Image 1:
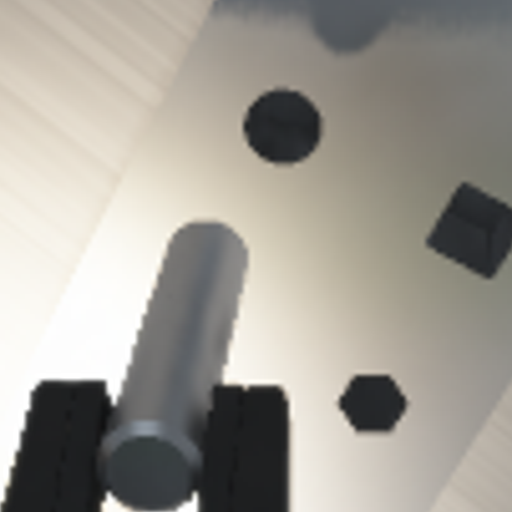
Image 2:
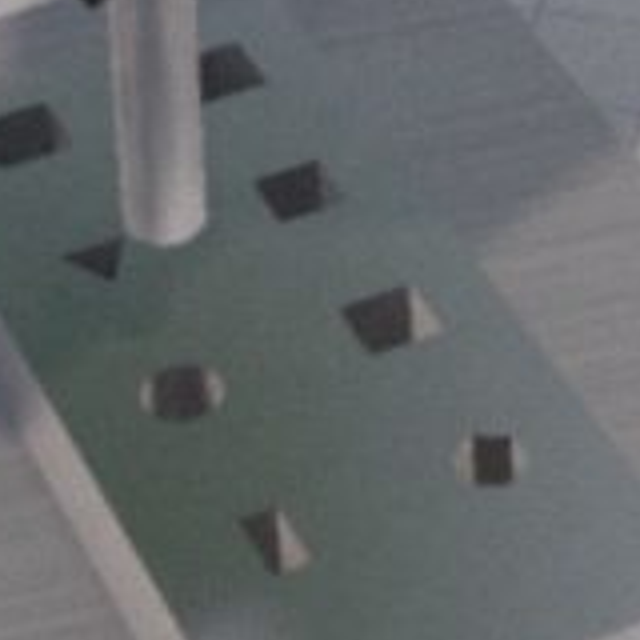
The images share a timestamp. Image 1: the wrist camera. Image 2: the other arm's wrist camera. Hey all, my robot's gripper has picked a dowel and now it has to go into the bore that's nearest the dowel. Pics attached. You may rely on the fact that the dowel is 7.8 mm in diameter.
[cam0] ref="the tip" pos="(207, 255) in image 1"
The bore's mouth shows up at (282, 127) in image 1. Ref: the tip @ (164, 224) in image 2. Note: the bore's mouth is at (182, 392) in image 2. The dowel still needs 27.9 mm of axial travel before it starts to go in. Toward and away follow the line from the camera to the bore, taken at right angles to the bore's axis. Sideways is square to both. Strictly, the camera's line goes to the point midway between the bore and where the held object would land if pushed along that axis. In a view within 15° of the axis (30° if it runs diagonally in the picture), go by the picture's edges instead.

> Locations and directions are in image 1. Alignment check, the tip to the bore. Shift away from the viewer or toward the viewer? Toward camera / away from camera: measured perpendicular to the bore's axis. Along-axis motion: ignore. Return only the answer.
toward
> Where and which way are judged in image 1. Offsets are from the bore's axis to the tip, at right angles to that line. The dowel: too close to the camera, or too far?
Too far
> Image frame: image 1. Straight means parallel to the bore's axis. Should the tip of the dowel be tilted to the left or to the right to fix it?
The tip should be tilted to the right.
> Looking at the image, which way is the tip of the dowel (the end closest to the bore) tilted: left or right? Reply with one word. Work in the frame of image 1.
left
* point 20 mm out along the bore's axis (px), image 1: (259, 185)
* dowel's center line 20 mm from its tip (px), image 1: (182, 347)
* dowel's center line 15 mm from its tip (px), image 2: (157, 100)
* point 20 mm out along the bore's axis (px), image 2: (163, 247)
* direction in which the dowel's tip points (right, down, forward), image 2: [-0.03, 0.75, 0.66]
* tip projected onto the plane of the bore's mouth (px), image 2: (191, 431)
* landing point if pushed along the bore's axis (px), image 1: (247, 165)
